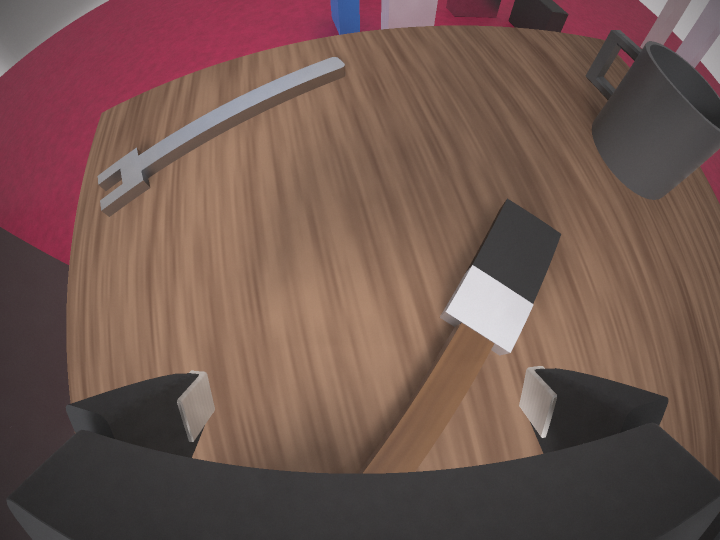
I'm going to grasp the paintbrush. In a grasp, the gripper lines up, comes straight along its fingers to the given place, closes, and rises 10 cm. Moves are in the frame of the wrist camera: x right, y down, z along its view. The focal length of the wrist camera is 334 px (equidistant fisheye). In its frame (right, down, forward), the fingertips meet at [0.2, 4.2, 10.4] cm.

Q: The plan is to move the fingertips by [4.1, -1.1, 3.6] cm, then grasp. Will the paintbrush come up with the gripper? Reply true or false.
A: false
